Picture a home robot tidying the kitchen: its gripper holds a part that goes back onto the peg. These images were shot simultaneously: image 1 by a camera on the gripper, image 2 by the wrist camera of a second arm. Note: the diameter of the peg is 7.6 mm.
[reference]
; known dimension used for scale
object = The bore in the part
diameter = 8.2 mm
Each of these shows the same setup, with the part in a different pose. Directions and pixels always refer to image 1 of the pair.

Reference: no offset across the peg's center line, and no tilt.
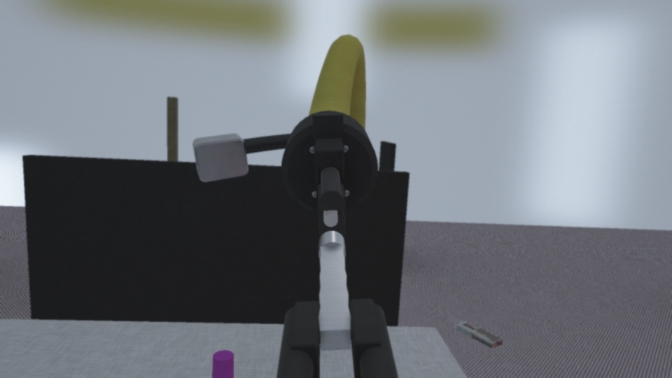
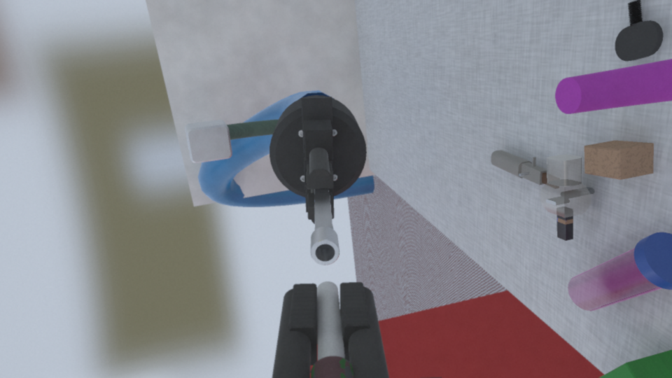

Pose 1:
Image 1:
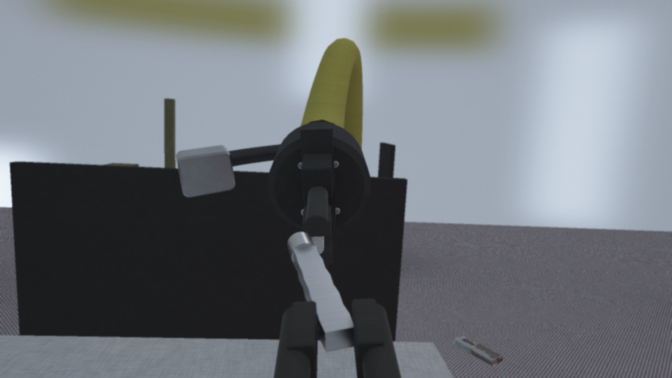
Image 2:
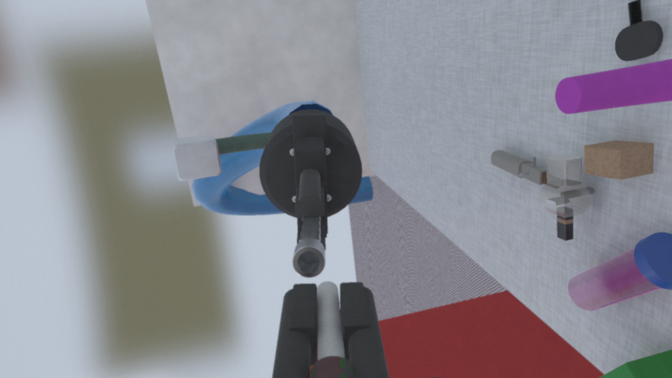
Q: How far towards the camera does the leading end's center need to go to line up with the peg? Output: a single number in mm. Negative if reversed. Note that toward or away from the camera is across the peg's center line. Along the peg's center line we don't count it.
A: -5
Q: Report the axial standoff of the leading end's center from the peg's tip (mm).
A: 8

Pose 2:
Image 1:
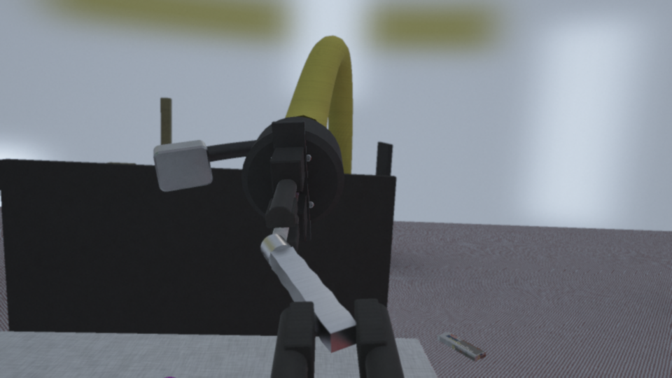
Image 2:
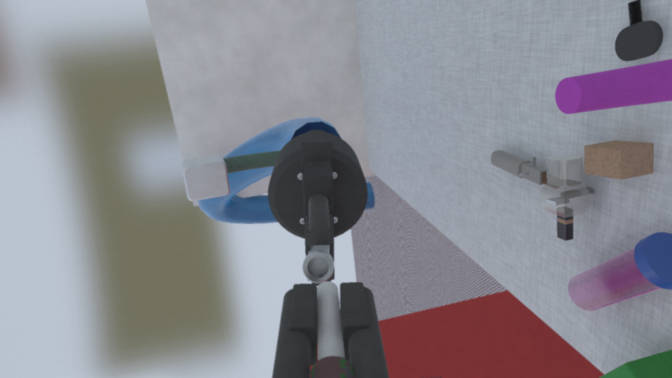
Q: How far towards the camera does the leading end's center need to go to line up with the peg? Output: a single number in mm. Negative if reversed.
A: -3
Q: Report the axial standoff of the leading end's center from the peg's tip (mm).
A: 14

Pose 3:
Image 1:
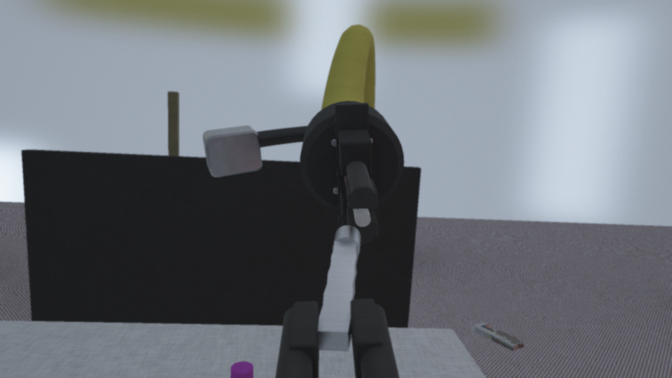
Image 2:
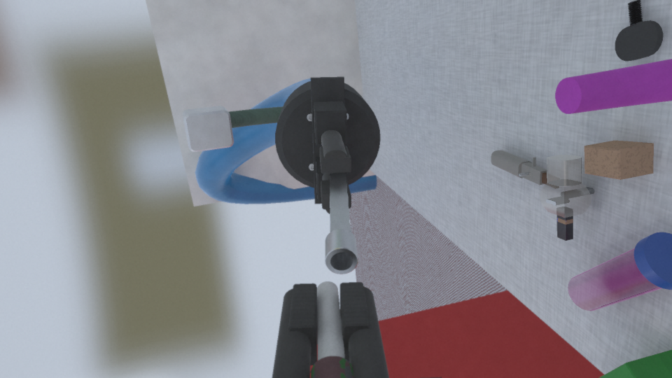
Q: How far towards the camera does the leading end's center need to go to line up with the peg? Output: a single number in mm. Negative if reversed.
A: 4
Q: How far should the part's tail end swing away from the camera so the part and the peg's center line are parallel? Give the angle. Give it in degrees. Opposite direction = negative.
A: -1
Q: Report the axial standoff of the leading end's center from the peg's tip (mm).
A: 6

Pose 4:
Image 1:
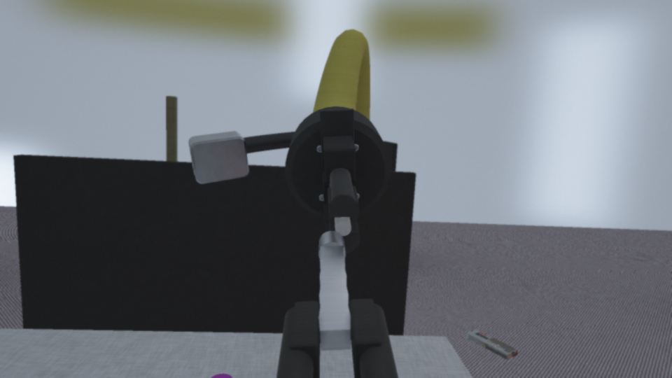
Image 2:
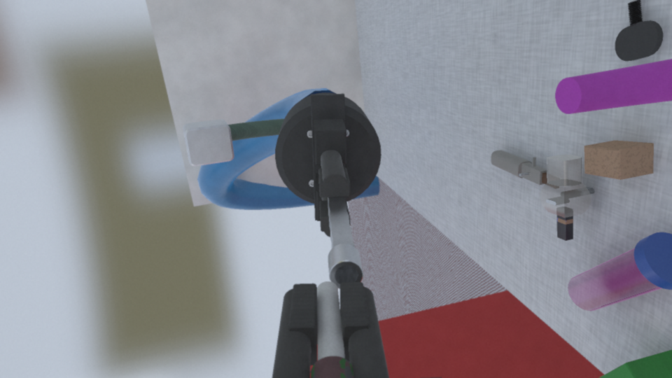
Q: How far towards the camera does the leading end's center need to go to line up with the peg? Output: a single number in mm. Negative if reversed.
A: 7
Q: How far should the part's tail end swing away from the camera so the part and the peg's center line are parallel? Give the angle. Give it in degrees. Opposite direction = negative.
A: 0
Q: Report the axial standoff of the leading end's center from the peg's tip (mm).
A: 0

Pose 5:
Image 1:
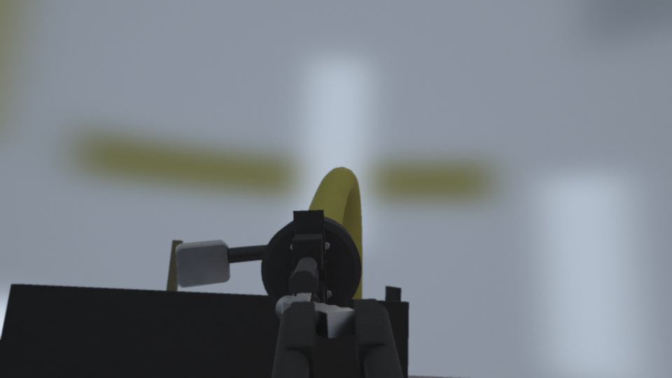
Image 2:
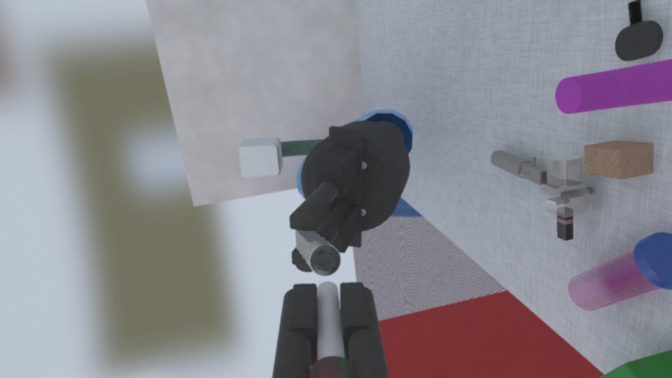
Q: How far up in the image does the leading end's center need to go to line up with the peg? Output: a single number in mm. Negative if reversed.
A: 0
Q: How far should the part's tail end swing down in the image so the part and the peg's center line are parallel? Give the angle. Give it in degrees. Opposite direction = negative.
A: 9
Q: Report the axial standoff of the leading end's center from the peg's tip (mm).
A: 11
